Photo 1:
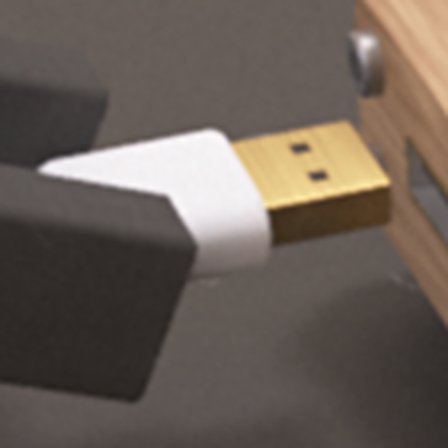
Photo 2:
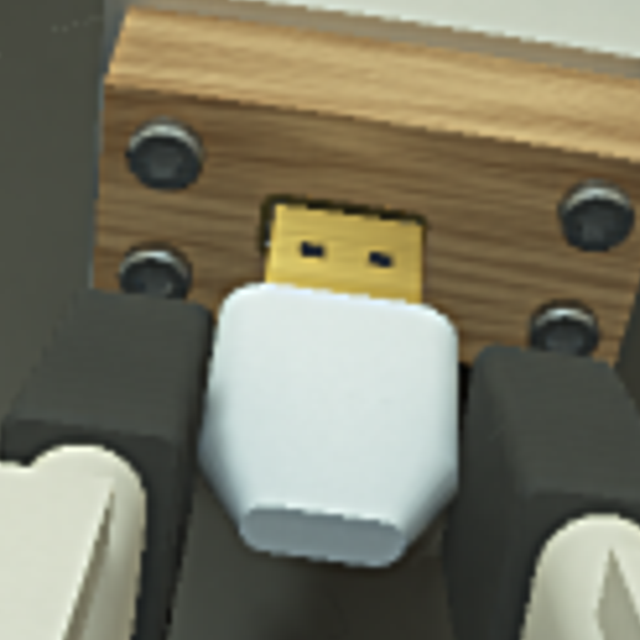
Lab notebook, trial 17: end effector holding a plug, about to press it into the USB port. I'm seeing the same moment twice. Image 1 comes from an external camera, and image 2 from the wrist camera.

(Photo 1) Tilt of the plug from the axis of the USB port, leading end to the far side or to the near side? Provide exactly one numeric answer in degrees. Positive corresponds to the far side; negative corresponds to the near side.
0
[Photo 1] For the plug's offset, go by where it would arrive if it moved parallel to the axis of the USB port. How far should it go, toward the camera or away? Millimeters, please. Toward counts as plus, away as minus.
-2.0 mm
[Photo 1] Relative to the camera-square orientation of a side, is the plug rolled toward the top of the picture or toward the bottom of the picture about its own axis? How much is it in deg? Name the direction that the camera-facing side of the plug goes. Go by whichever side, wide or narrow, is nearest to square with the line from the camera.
31° down
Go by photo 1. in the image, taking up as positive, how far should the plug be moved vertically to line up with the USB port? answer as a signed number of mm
-3.4 mm
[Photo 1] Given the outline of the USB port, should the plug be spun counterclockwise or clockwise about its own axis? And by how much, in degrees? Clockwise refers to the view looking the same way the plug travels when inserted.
0°
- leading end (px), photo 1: (371, 171)
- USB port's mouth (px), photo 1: (431, 197)
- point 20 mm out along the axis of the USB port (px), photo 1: (219, 240)
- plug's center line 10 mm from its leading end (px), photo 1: (264, 192)
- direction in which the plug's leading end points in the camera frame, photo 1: [0.95, -0.20, 0.25]
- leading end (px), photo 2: (345, 235)
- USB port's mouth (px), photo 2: (342, 235)
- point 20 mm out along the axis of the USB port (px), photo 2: (330, 390)
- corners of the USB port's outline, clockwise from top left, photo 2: (272, 200), (419, 221), (410, 269), (265, 249)
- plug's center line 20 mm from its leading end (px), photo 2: (333, 399)
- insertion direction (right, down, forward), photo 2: [0.10, -0.66, 0.75]
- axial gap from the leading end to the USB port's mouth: 0.56 cm
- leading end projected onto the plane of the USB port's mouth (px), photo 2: (348, 196)
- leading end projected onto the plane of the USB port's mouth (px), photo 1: (430, 159)
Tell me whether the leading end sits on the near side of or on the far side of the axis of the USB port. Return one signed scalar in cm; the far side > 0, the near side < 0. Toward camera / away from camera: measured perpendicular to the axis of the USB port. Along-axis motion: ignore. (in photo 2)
-0.39
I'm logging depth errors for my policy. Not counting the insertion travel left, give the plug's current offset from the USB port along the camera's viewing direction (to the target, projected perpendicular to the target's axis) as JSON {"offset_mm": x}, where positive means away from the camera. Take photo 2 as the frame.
{"offset_mm": -3.9}
